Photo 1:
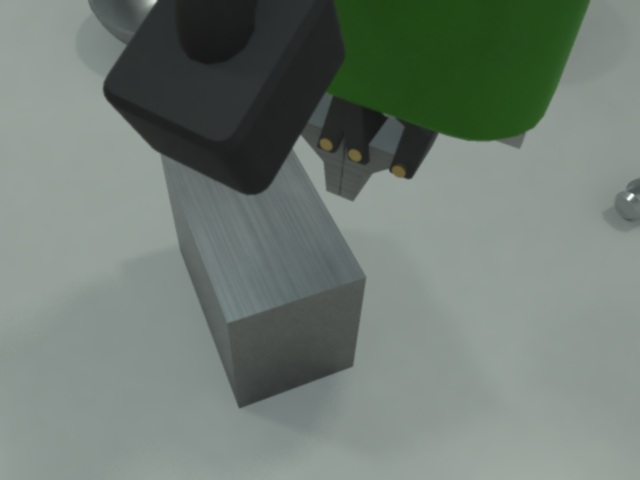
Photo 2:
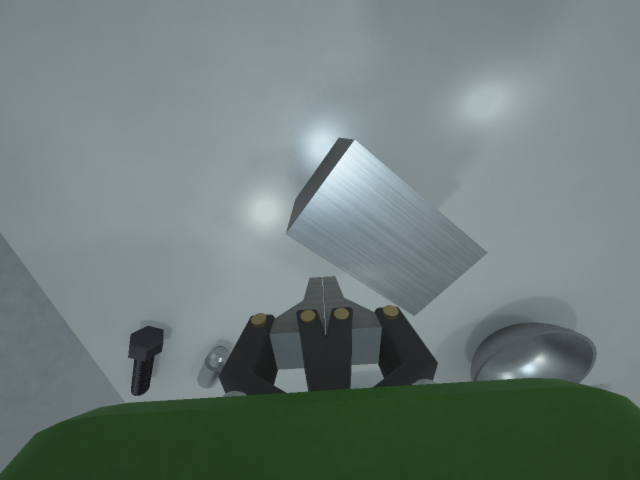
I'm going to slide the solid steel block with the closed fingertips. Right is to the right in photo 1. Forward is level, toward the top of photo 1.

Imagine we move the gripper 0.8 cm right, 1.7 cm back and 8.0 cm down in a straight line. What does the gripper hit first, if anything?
The solid steel block
